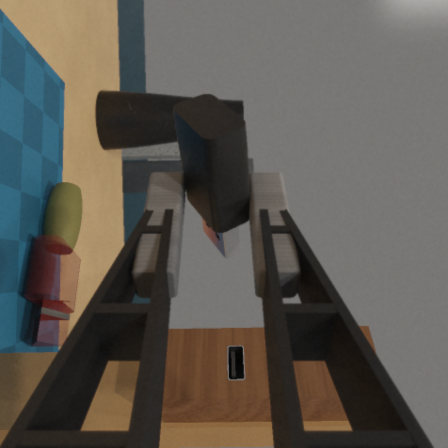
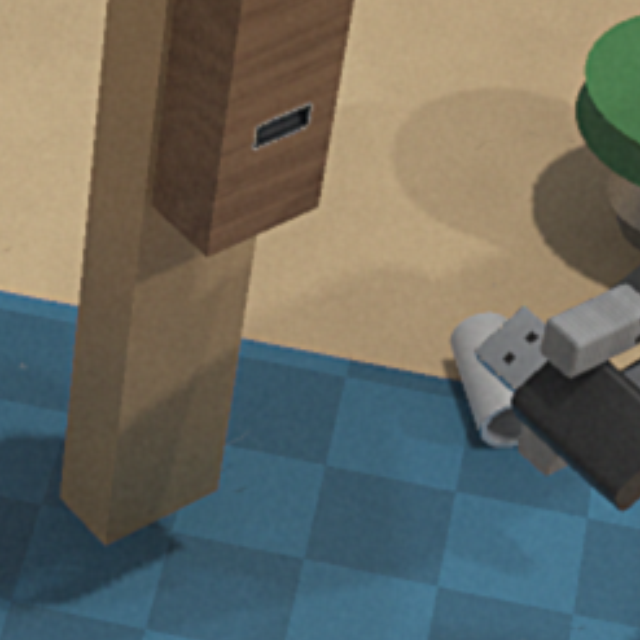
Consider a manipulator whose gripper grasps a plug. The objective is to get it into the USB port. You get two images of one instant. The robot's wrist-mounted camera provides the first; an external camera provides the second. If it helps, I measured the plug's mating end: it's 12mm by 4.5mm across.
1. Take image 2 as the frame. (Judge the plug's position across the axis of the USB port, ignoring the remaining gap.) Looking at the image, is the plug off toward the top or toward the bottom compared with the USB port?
It's off toward the bottom of the image.
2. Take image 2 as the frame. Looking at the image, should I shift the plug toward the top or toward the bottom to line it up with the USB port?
Shift it toward the top of the image.
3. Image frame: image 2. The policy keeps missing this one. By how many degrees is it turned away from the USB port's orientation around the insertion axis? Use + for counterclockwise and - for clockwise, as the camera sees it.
30°
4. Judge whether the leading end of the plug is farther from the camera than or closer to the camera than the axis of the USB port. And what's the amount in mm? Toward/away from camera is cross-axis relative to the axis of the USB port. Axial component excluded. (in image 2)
Farther, 3.6 mm
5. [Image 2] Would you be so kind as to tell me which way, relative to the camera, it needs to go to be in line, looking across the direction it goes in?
Toward the camera
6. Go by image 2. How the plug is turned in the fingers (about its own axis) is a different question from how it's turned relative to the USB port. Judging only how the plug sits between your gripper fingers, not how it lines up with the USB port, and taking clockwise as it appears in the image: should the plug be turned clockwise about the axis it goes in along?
Yes
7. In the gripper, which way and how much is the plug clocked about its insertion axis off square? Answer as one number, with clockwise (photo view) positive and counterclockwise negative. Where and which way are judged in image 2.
-30°
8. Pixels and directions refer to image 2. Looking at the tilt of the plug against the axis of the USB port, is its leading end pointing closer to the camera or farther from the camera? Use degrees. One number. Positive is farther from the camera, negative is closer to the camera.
-4
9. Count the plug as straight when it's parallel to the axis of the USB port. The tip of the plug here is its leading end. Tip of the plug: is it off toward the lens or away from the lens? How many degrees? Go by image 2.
Toward the lens, 4°
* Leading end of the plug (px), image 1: [221, 241]
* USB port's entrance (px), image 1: [235, 362]
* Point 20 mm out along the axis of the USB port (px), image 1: [236, 329]
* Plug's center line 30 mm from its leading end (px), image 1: [211, 148]
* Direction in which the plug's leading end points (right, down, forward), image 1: [0.08, 0.73, 0.68]
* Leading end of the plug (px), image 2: [500, 333]
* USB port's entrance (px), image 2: [282, 126]
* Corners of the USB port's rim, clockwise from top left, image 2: [257, 126], [311, 103], [307, 125], [253, 149]
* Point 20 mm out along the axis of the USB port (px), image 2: [350, 186]
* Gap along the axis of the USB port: 61.1 mm
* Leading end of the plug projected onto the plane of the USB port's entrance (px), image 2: [284, 140]
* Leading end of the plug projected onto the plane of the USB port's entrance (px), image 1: [225, 365]
